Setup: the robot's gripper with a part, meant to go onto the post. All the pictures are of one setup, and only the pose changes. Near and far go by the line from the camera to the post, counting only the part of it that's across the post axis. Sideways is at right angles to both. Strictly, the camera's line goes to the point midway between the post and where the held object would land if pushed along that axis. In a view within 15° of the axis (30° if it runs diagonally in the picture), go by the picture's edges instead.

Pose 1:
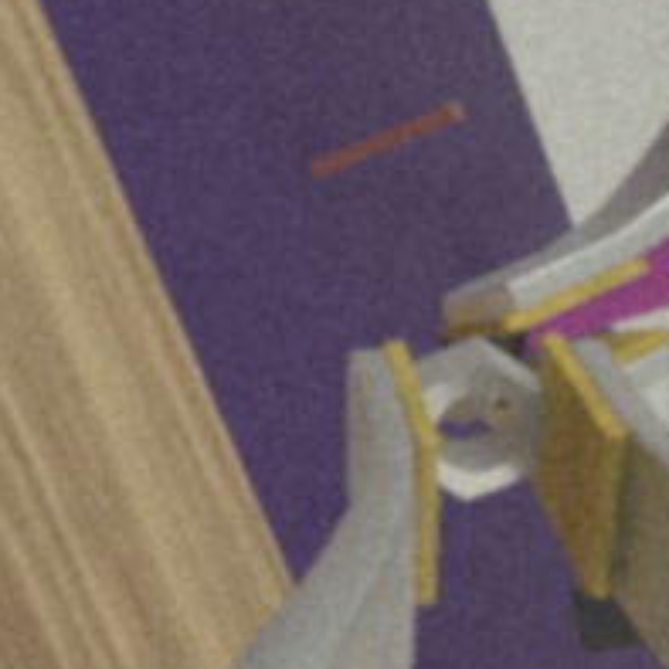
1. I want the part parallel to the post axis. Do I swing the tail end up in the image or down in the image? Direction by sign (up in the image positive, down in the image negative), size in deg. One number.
12
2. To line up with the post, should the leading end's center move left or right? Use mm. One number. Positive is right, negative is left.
-2
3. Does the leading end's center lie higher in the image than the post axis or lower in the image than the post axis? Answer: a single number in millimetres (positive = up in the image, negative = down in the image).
2
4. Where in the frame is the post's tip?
[460, 390]

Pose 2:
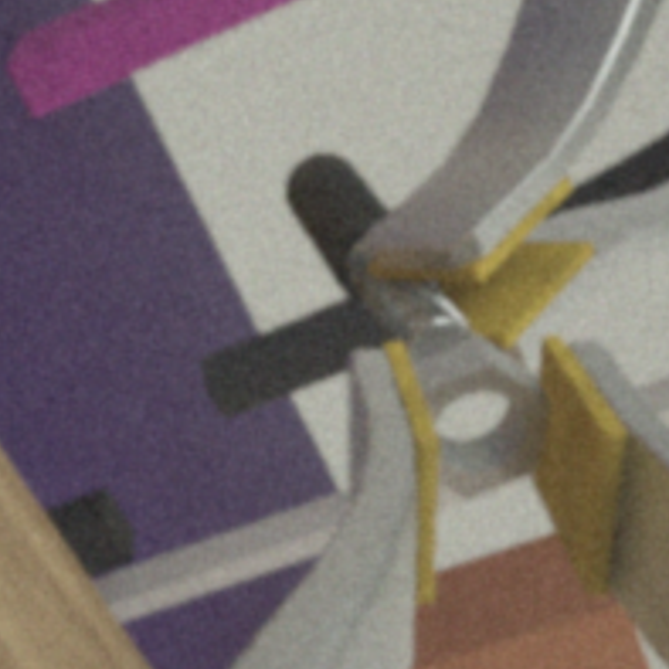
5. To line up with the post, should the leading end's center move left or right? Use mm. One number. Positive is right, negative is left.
1
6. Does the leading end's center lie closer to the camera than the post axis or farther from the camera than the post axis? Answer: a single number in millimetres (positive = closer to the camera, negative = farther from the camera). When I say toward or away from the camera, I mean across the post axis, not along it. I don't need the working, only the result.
-1
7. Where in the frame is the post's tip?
[442, 352]

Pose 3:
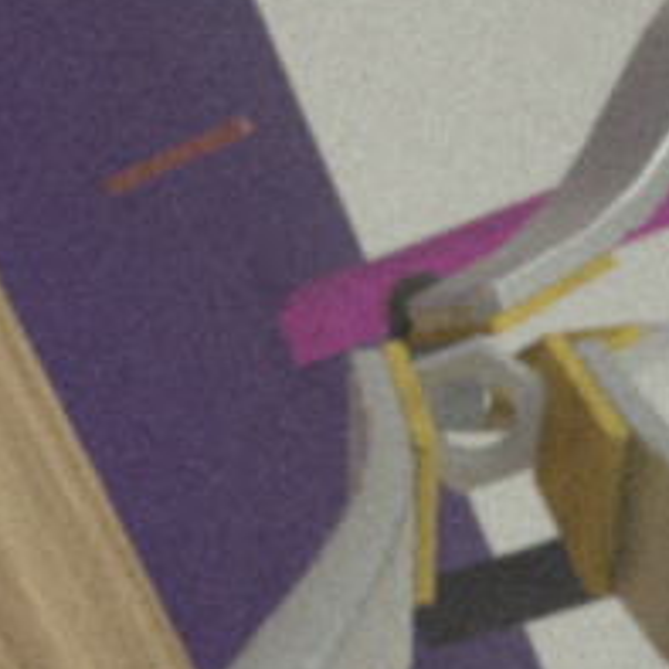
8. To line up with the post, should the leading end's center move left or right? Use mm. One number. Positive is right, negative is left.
-1
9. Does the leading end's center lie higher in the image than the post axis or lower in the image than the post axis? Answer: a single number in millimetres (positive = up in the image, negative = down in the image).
1
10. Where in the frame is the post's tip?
[452, 399]

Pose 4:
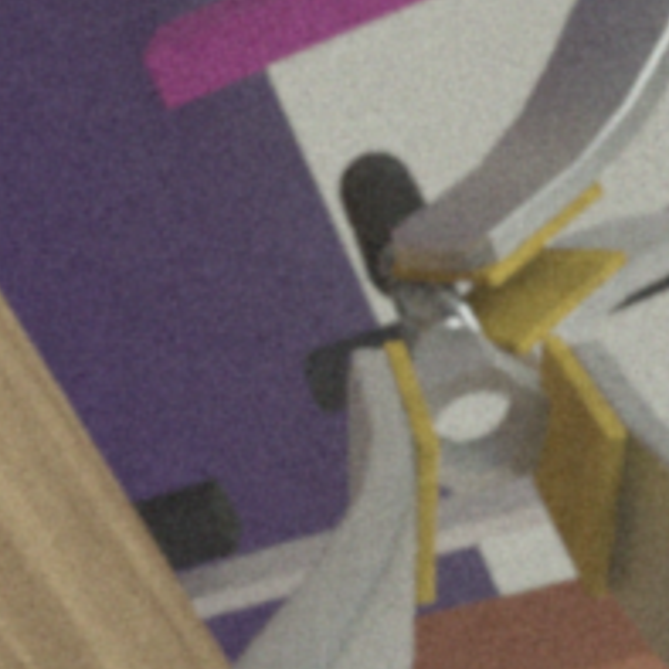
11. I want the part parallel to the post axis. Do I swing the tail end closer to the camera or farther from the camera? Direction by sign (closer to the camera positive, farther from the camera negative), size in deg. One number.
0
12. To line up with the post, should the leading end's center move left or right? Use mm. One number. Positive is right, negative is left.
1
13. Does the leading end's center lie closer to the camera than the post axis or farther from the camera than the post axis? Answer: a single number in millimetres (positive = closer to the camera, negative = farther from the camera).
-1
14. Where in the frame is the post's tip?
[450, 355]

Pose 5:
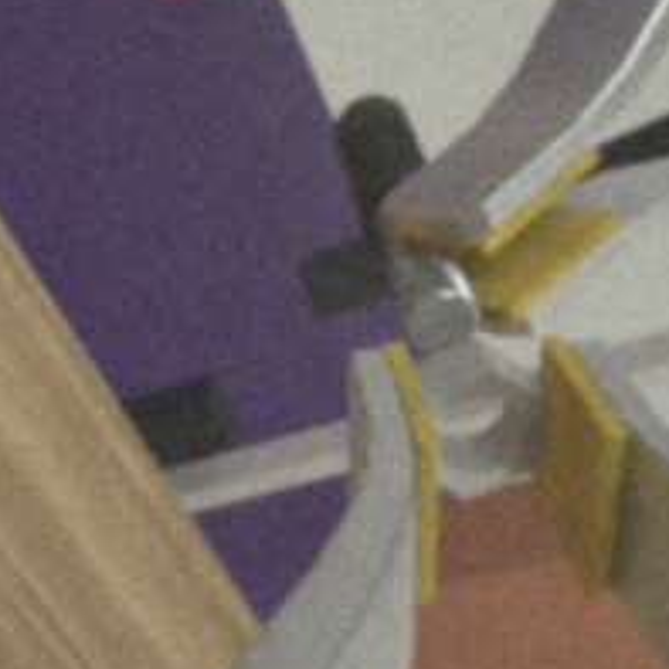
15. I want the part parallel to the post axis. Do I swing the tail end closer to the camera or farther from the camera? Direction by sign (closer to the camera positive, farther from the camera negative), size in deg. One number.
0
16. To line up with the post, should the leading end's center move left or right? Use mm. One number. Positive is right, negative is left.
1
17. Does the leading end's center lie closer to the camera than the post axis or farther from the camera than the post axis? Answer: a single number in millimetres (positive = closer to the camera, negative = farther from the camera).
-2
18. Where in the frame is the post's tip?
[443, 323]

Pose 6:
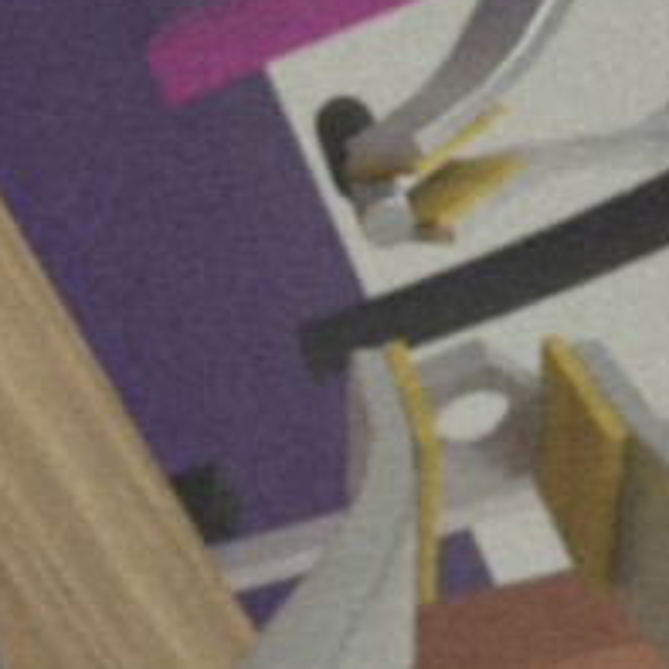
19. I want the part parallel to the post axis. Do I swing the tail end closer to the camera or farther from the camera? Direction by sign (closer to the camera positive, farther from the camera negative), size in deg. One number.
0
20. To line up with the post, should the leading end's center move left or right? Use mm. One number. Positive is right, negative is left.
0
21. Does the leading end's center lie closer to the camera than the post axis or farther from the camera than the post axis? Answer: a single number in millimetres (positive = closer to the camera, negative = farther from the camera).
0
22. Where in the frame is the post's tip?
[387, 225]

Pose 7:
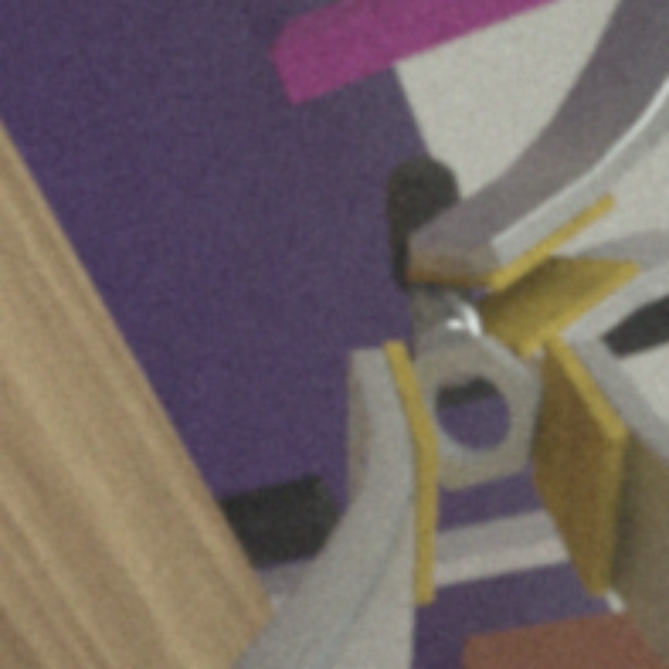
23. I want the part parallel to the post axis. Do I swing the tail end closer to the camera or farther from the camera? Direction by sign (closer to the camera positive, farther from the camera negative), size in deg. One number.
-21
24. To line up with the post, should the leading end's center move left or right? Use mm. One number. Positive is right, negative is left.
-2
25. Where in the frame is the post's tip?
[450, 355]
